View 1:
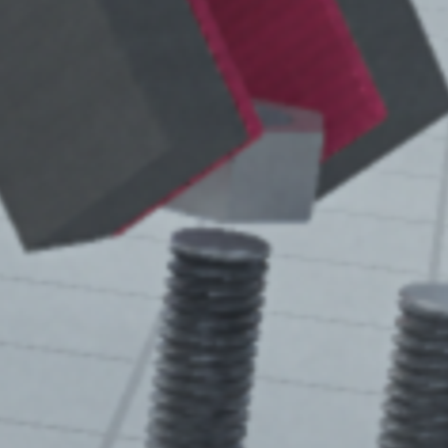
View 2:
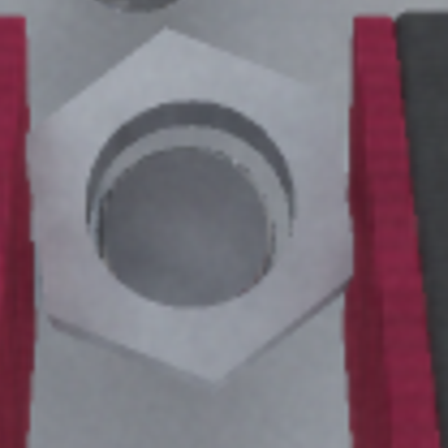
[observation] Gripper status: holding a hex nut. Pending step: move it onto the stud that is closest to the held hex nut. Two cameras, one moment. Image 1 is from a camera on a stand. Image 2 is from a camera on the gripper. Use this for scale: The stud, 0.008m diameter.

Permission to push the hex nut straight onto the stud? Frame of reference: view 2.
Yes. It's lined up and straight, so push it straight on.
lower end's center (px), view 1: (224, 203)
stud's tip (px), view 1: (221, 239)
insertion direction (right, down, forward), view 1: [-0.09, 0.92, 0.39]
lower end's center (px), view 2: (190, 224)
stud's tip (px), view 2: (185, 232)
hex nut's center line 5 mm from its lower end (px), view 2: (190, 209)
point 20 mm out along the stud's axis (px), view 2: (185, 168)
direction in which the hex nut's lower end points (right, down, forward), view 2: [0.00, 0.13, 0.99]
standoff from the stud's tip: 3 mm
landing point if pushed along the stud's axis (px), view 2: (190, 232)
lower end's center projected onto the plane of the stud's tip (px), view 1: (219, 239)
